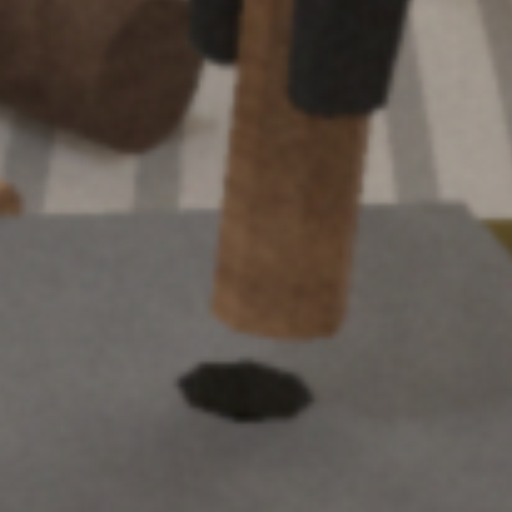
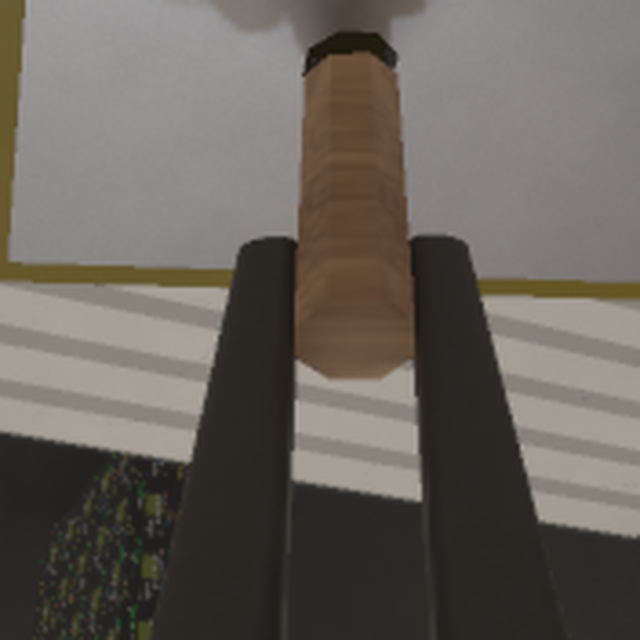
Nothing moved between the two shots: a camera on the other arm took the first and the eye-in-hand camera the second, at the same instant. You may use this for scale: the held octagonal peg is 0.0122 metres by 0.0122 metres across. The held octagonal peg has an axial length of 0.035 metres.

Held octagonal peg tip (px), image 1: (277, 318)
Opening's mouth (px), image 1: (245, 391)
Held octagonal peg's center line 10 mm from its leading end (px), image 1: (289, 218)
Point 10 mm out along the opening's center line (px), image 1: (254, 297)
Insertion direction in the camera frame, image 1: [-0.09, 0.86, 0.51]
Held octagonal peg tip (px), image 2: (351, 89)
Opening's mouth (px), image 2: (350, 65)
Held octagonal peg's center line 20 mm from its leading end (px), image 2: (353, 217)
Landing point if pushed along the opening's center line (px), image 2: (346, 49)
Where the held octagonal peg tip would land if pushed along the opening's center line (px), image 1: (270, 384)
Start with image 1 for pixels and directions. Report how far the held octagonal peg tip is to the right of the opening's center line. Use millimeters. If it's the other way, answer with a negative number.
2.4
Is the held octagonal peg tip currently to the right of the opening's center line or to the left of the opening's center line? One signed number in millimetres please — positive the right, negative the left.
2.4
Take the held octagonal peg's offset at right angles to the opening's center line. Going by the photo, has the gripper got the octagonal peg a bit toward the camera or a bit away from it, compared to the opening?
A bit away from the camera, 2.1 mm.
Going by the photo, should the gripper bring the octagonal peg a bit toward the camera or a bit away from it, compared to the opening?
A bit toward the camera, 2.1 mm.
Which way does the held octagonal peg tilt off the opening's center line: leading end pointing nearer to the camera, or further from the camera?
Nearer
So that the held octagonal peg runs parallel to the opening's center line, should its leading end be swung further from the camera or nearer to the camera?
Further
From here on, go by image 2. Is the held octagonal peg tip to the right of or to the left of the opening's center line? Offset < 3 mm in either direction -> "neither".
neither
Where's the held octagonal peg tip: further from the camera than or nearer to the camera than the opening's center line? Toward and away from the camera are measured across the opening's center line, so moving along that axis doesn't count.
Nearer
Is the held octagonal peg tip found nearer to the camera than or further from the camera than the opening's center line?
Nearer
